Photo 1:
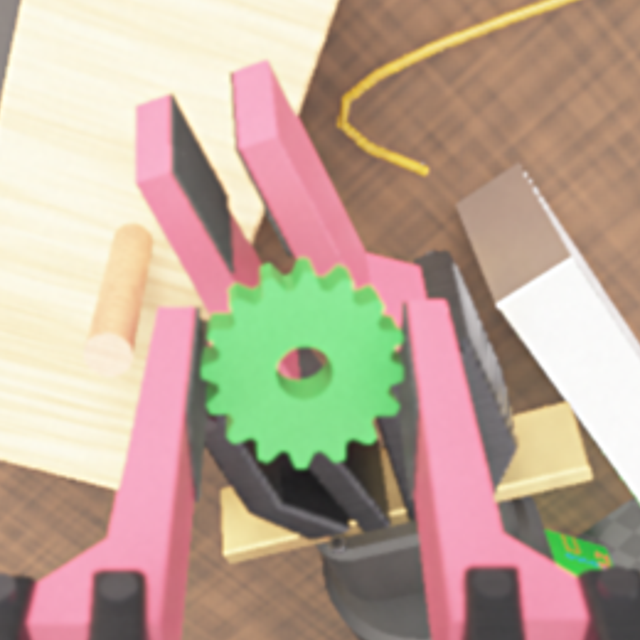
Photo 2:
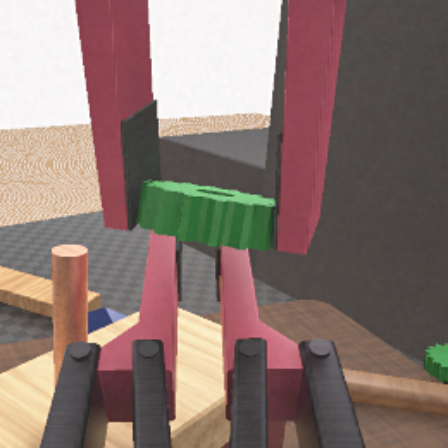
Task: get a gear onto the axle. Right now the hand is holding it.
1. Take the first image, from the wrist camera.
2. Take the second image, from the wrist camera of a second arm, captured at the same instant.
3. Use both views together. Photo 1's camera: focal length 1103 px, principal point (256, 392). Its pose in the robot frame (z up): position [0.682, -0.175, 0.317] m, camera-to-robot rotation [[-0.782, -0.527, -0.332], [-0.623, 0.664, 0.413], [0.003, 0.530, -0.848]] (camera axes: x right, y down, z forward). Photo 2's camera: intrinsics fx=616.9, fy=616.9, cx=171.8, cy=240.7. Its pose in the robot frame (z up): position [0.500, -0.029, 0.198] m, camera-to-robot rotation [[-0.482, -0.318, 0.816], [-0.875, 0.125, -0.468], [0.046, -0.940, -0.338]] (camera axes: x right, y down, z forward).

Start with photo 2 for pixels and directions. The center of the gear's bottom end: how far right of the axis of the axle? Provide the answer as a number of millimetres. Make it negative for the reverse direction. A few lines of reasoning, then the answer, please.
Leading end at (208, 233), axle at (69, 250)
Gap along the axis ≈ 9.0 mm
Pushed straight on, it lands at (205, 268)
Its miss has a component of 136.7 px right
Scale that way ≈ 4.03 px/mm
Offset = 136.7 / 4.03 = 33.9 mm
Answer: +33.9
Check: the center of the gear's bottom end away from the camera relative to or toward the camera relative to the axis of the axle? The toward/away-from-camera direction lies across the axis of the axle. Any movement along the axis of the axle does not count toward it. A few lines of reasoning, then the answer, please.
Photo 2: leading end at (208, 233), axle at (69, 250)
Photo 1: leading end at (300, 354), axle at (107, 355)
Let g be the gap along the axis, d the offset away from photo 2's camera, and s the offset to the right in photo 2
s ≈ 33.9 mm
In photo 2 it looks 3.6 mm out along the axis: 0.93 g + 0.35 d - 0.04 s = 3.6
In photo 1 it looks -7.5 mm out along the axis: 0.51 g - 0.66 d - 0.55 s = -7.5
Solving: g = 9.1 mm, d = -9.9 mm
Answer: toward
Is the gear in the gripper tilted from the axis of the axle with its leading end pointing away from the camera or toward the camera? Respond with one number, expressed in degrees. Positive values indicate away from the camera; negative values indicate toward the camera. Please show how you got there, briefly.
If it were straight, the gear would be seen about 71° from end-on
It's seen about 81° from end-on
Its back end leans 81 - 71 = 10° away from the camera, so its leading end points toward the camera
Answer: -10
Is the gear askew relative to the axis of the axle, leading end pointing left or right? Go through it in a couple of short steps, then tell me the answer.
Leading end at (208, 233)
10 mm back along its center line: (215, 192)
If it were straight, that would be at (211, 192)
The difference has a component of 4.9 px right
At about 4.26 px/mm, that's 4.9 / 4.26 = 1.2 mm
Its back end leans asin(1.2 / 10) = 7° that way, so its leading end points left
Answer: left
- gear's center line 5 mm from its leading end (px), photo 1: (302, 363)
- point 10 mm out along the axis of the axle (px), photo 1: (101, 383)
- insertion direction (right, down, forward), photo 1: [0.00, -0.53, 0.85]
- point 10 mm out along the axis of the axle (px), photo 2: (69, 212)
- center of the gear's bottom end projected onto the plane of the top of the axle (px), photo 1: (298, 329)
